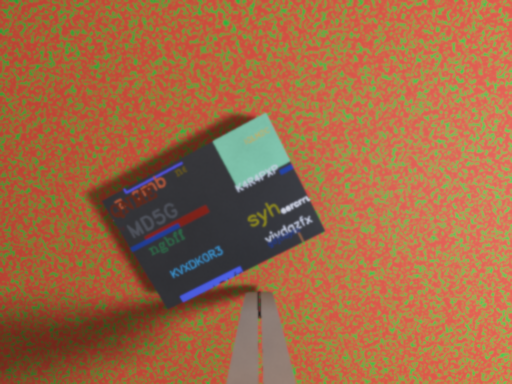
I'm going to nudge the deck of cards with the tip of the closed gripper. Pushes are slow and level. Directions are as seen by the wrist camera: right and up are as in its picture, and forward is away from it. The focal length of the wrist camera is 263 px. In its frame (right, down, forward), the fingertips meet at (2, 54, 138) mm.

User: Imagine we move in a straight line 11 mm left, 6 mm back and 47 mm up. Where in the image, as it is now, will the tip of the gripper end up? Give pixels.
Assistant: (237, 205)

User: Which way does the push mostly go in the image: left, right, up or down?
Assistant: up

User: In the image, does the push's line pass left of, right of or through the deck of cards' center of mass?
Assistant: Right of it

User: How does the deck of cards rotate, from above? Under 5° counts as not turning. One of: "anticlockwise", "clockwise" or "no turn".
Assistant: anticlockwise

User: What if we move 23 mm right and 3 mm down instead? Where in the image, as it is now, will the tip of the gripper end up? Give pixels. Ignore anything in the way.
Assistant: (303, 299)

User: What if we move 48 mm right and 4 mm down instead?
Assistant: (349, 301)

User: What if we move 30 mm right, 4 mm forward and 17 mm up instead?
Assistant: (313, 260)
